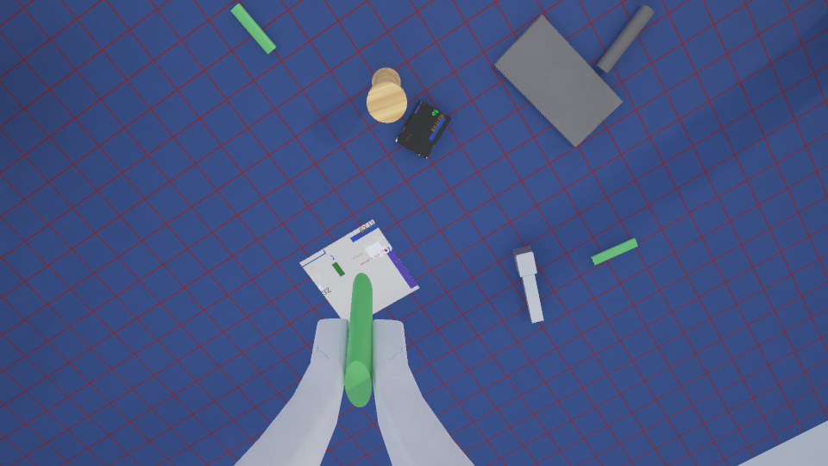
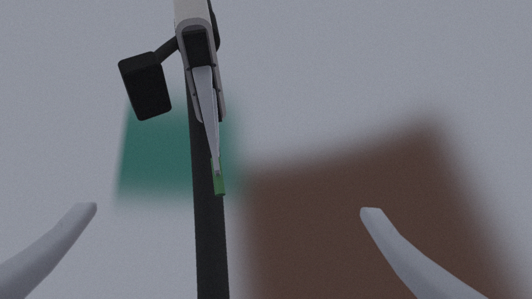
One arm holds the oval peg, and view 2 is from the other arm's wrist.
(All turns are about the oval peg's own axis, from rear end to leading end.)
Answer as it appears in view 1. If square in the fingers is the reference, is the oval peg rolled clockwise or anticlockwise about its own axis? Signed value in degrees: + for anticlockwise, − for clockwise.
6

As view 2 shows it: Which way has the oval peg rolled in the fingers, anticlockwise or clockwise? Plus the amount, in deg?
6 degrees clockwise

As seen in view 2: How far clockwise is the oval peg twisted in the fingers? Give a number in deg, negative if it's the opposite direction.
6

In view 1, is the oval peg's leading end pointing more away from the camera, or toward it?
Away
